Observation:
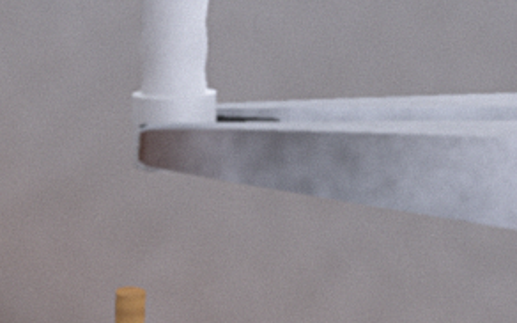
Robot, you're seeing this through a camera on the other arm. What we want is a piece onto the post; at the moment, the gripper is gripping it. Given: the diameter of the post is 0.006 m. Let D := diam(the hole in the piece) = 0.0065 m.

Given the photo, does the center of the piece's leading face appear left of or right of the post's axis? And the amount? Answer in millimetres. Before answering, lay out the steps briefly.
Leading end at (173, 164), post at (130, 291)
Gap along the axis ≈ 25.7 mm
Pushed straight on, it lands at (166, 293)
Its miss has a component of 35.5 px right
Scale that way ≈ 5.05 px/mm
Offset = 35.5 / 5.05 = 7.0 mm
=> right, 7.0 mm
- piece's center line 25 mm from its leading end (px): (173, 21)
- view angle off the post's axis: 69°
